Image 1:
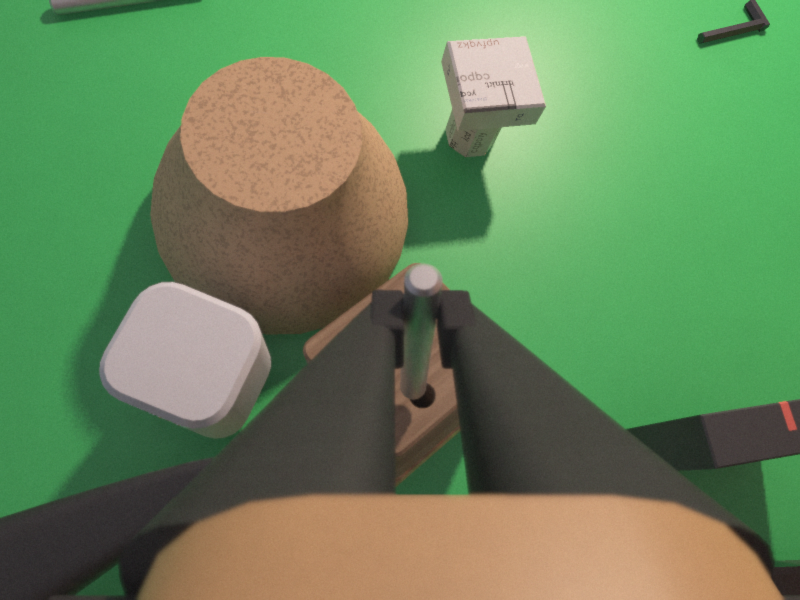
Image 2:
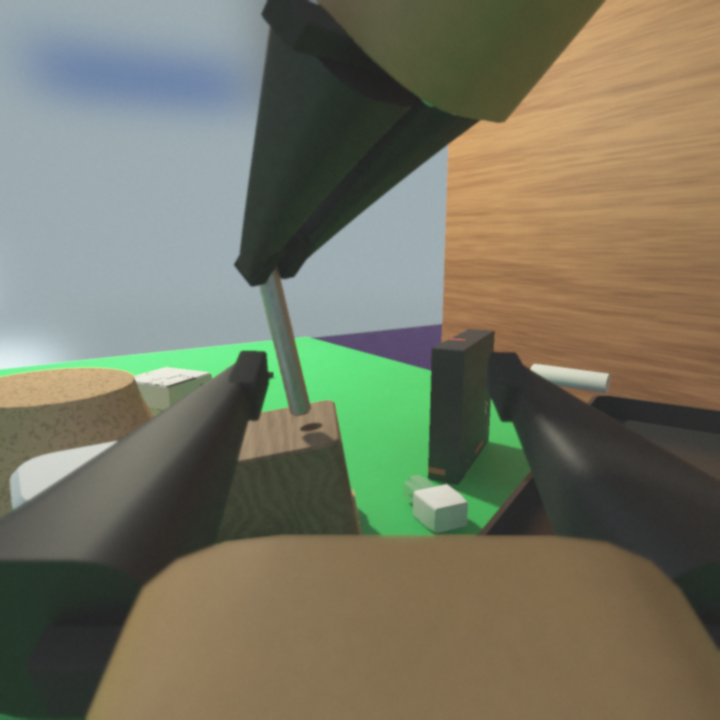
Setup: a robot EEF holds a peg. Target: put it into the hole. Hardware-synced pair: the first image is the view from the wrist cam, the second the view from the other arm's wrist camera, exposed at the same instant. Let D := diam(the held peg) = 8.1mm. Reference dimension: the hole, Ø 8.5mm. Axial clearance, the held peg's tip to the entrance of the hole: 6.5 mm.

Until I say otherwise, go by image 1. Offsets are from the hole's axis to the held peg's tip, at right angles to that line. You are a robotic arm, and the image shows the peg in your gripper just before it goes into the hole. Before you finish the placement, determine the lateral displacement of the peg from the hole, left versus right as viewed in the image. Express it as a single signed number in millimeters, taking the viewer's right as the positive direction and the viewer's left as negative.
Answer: -3.3 mm
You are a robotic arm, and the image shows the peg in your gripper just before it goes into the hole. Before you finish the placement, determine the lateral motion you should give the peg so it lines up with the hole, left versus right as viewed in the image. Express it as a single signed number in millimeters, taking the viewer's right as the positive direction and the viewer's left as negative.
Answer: +3.3 mm
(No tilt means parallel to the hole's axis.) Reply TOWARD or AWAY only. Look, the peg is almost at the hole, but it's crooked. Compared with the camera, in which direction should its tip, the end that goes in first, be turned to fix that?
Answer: AWAY
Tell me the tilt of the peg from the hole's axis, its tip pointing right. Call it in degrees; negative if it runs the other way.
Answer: +0.6
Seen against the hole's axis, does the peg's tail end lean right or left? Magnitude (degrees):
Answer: Left, 0.6°
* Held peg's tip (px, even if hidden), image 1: (412, 388)
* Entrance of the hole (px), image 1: (422, 395)
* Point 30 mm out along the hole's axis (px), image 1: (427, 365)
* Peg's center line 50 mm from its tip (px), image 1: (419, 318)
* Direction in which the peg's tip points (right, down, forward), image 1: [-0.01, 0.47, 0.89]
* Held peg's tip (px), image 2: (301, 413)
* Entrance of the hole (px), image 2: (311, 426)
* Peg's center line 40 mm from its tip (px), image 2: (275, 306)
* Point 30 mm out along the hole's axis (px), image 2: (295, 349)
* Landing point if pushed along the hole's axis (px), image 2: (304, 430)
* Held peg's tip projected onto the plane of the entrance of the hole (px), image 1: (412, 393)
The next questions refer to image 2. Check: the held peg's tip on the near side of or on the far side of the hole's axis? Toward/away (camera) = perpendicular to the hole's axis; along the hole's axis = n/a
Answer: Near side
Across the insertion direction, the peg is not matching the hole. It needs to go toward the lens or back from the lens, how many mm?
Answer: Back from the lens, 2.0 mm.
